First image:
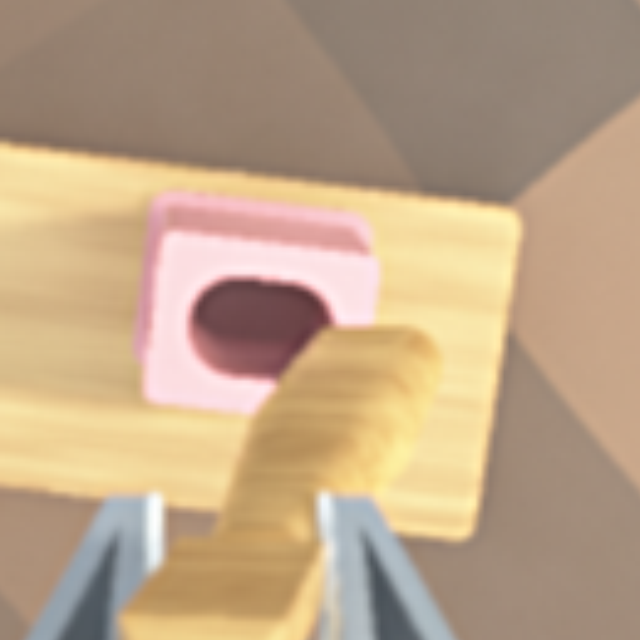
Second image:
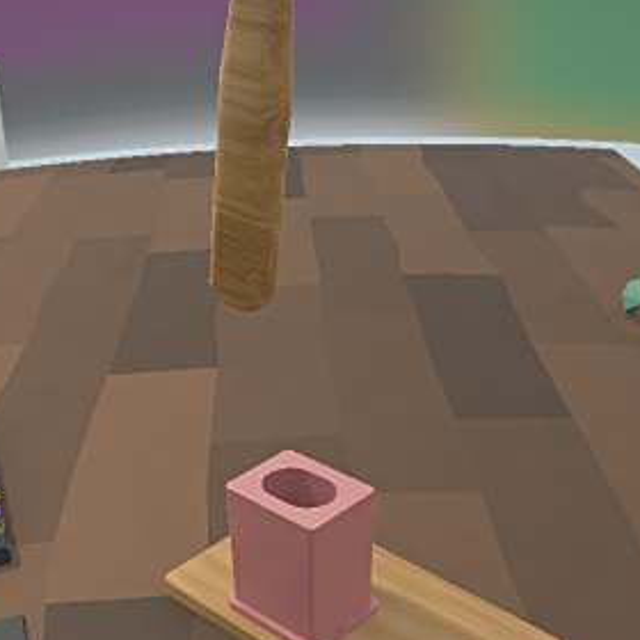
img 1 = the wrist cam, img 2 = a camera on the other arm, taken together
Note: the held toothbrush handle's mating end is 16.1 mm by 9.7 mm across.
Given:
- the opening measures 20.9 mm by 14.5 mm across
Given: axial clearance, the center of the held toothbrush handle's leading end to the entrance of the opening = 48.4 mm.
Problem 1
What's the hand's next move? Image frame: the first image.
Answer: Swing the held toothbrush handle's back end 9.8 degrees to the right, pivoting on its leading end. Roll it 7.5 degrees clockwise, as seen from its back end. Move the held toothbrush handle 1.18 cm to the left and 0.39 cm toward the bottom of the picture. Then push it straight in.

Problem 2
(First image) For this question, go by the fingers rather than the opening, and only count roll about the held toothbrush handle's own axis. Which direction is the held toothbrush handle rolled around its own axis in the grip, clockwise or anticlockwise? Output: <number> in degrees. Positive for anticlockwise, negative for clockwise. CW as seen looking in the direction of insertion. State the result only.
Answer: 0.1
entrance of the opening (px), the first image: (261, 329)
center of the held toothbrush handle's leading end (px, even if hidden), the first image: (377, 360)
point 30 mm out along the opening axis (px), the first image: (271, 366)
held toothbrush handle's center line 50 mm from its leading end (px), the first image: (333, 432)
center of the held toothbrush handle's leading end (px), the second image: (241, 303)
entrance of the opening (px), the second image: (299, 487)
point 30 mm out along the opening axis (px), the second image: (295, 379)
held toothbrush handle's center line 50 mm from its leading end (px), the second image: (255, 96)
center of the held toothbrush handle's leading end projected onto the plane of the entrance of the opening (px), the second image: (252, 480)
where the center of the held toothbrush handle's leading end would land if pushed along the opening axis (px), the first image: (346, 301)

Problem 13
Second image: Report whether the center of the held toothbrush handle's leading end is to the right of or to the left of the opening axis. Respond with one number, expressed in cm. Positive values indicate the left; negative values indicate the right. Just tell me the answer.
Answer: 1.16

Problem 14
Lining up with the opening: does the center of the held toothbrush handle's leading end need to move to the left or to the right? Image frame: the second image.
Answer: right
